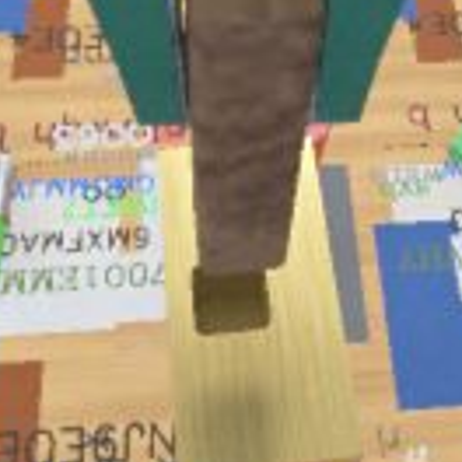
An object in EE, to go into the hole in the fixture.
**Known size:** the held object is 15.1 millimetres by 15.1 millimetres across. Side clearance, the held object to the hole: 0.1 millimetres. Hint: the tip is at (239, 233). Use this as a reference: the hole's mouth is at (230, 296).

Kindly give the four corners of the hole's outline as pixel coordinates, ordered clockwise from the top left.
(189, 265), (264, 257), (273, 328), (195, 337)

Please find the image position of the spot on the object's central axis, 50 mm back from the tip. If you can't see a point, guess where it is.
(248, 58)

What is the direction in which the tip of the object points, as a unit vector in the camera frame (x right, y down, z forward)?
[-0.08, 0.55, 0.83]

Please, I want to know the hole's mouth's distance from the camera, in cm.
18.7 cm

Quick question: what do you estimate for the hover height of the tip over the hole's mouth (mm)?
29.0 mm

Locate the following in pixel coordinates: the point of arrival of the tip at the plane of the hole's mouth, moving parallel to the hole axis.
(241, 298)

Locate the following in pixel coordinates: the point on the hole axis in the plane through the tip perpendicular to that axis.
(226, 231)

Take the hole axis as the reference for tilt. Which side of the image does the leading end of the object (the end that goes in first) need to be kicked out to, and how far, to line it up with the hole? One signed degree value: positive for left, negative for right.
-2°

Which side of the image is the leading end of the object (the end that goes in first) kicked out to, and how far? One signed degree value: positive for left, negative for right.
2°

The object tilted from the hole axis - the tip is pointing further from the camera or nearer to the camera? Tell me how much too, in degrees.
0°

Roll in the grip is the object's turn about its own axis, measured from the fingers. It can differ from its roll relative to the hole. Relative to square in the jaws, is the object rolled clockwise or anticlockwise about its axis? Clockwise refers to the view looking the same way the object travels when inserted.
Anticlockwise

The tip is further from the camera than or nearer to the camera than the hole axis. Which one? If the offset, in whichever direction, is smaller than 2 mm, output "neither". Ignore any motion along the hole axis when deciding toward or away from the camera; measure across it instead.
neither
